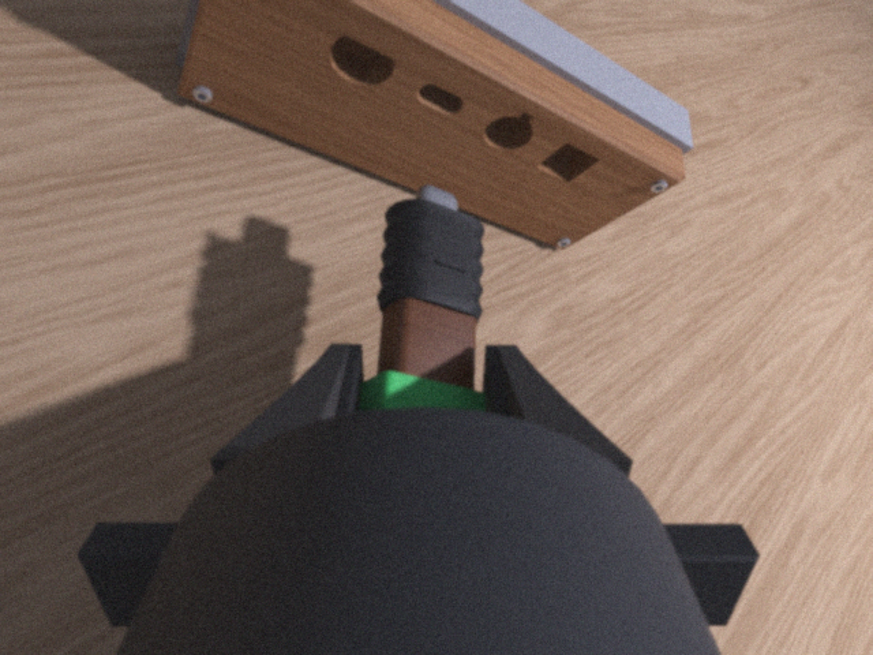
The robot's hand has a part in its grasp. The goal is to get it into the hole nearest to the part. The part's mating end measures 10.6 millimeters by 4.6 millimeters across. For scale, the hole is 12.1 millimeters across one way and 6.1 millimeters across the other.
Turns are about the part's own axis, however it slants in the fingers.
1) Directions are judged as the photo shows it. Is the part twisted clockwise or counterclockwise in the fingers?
Clockwise
